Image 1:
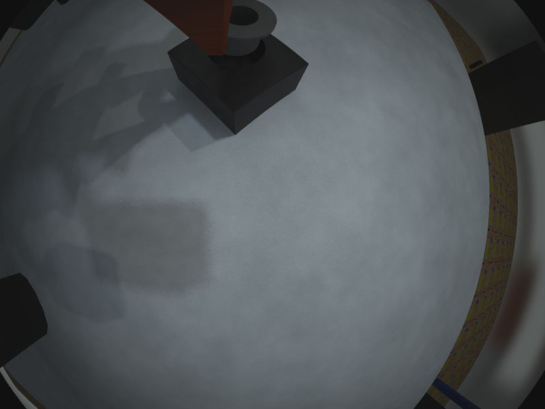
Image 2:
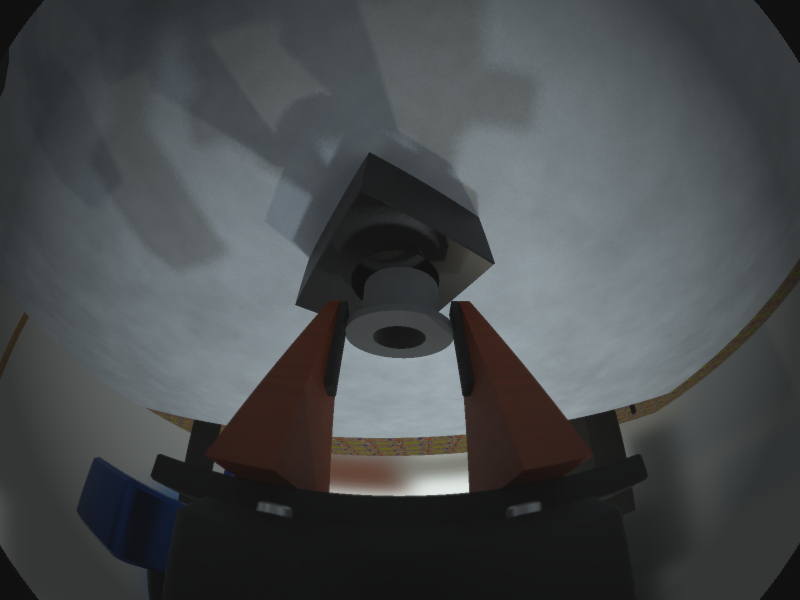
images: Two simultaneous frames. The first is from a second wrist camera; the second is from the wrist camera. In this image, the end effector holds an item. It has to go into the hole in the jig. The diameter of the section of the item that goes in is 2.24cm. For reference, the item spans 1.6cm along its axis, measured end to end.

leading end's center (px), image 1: [235, 39]
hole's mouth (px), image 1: [236, 47]
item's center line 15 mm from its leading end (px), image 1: [240, 17]
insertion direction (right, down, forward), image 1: [-0.16, 0.00, 0.99]
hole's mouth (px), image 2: [395, 284]
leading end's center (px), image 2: [401, 290]
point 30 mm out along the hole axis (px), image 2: [394, 369]
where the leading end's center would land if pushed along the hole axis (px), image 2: [401, 281]
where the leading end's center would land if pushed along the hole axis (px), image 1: [235, 44]

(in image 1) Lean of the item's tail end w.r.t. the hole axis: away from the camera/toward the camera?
toward

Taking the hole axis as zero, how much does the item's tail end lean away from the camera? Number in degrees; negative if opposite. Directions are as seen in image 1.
-4

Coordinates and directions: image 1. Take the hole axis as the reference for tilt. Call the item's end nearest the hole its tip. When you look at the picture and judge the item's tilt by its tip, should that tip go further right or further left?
The tip should go further right.

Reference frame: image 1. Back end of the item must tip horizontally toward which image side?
Left

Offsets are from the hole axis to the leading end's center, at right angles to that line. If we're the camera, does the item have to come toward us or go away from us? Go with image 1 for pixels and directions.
toward us

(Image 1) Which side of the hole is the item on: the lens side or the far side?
the far side
